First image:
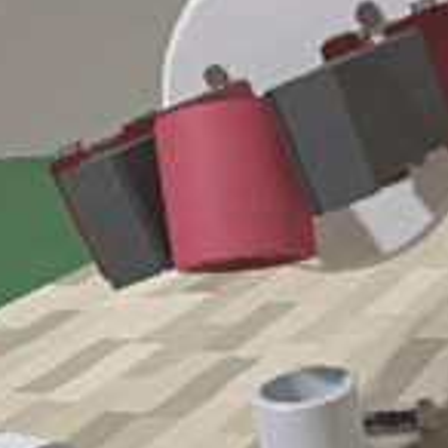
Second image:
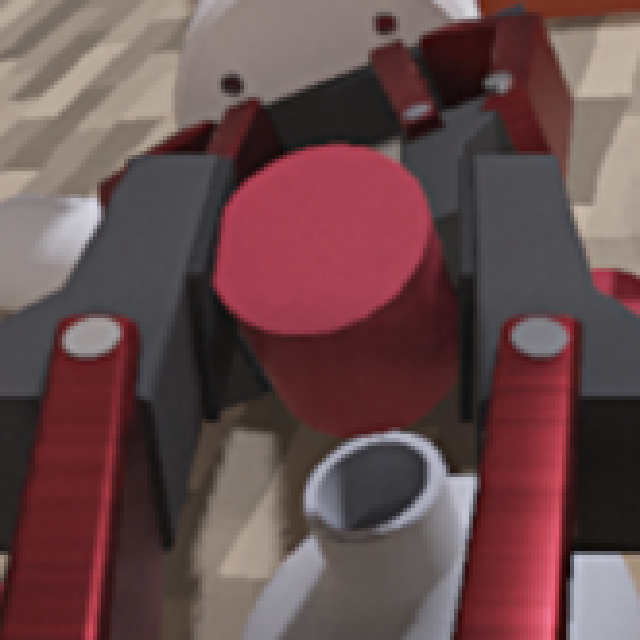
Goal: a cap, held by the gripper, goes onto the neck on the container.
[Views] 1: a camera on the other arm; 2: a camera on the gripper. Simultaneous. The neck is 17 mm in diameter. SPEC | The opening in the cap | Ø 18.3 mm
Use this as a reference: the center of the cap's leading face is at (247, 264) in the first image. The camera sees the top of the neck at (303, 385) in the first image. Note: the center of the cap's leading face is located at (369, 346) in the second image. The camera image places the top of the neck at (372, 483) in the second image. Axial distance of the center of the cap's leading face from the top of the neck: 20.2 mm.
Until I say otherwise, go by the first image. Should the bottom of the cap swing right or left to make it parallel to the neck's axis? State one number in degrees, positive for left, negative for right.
-3
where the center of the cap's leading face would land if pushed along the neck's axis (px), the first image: (271, 385)
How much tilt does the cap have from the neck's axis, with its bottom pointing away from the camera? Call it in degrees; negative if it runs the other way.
-21
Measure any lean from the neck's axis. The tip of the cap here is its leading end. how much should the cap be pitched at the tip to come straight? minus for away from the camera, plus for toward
-21°
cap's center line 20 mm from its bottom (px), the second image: (323, 245)
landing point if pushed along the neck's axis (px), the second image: (416, 480)
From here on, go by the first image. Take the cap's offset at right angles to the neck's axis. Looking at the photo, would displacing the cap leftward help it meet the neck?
No
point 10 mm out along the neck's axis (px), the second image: (348, 420)
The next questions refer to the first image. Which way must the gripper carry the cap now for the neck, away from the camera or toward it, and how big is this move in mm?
Toward the camera, 2 mm.
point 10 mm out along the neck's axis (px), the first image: (292, 326)
